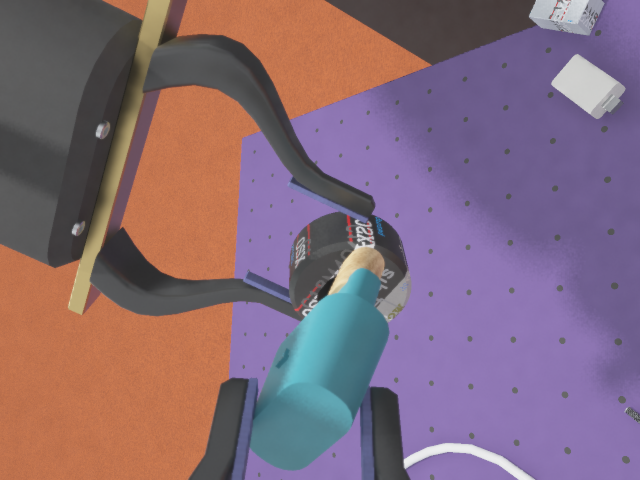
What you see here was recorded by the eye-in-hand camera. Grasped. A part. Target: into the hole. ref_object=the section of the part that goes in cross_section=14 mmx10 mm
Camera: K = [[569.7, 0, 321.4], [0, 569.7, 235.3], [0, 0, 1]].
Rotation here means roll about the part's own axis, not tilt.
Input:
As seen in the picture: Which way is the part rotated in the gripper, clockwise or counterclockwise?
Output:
Clockwise
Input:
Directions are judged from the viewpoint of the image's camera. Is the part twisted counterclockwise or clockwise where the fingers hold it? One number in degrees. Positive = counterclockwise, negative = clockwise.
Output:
-30
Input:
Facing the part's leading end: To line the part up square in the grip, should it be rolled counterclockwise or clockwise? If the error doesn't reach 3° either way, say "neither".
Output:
Clockwise
